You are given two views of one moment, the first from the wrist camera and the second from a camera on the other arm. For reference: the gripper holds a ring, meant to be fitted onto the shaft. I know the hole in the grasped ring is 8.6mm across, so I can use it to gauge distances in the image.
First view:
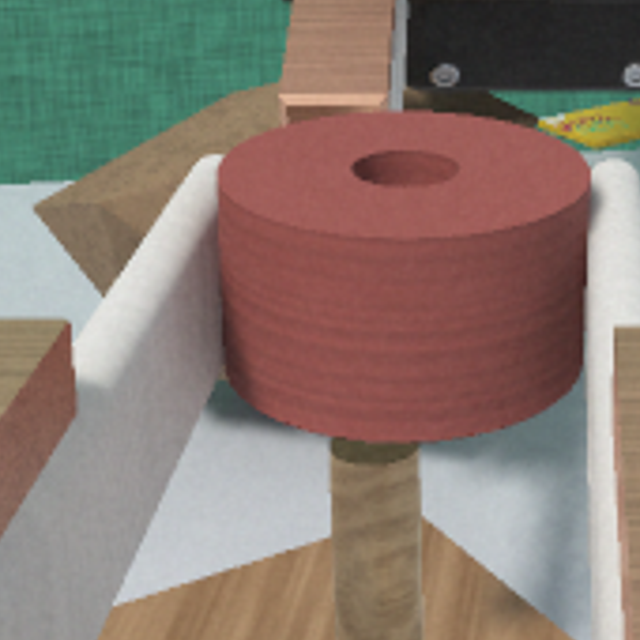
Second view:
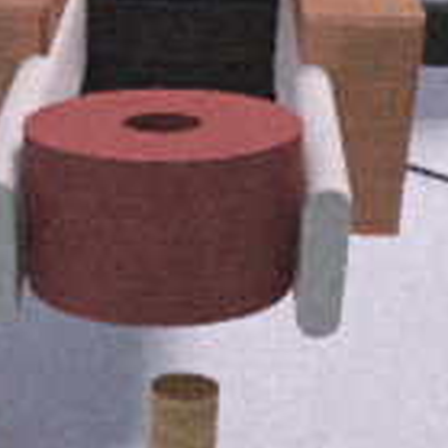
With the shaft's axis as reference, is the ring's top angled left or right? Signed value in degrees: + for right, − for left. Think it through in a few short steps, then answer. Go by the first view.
Lower end at (405, 357)
10 mm back along its center line: (405, 245)
If it were straight, that would be at (403, 243)
The difference has a component of 2.4 px right
At about 12.48 px/mm, that's 2.4 / 12.48 = 0.2 mm
Its top leans asin(0.2 / 10) = 1° that way, so its lower end points left
=> +1

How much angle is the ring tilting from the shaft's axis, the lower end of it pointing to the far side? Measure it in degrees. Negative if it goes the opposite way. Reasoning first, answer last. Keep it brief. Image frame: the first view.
If it were straight, the ring would be seen about 66° from end-on
It's seen about 64° from end-on
Its top leans 66 - 64 = 2° to the near side, so its lower end points to the far side
=> +2

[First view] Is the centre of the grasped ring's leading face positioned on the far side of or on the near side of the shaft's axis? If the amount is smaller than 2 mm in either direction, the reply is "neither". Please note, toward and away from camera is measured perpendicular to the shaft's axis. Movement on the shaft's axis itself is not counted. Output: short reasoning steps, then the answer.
The first view: lower end at (405, 357), shaft at (374, 443)
The second view: lower end at (160, 281), shaft at (185, 386)
Let g be the gap along the axis, d the offset away from the first view's camera, and s the offset to the right in the first view
s ≈ 2.7 mm
In the first view it looks 6.9 mm out along the axis: 0.89 g + 0.46 d = 6.9
In the second view it looks 11.1 mm out along the axis: 0.91 g - 0.4 d - 0.04 s = 11.1
Solving: g = 10.2 mm, d = -4.8 mm
=> Near side
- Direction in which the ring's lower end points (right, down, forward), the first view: [-0.04, 0.94, 0.34]
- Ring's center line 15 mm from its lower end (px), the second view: (162, 138)
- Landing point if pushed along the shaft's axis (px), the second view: (157, 369)
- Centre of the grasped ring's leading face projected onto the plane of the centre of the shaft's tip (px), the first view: (407, 468)

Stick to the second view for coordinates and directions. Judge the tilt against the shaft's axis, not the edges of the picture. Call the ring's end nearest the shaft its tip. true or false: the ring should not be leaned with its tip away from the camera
false
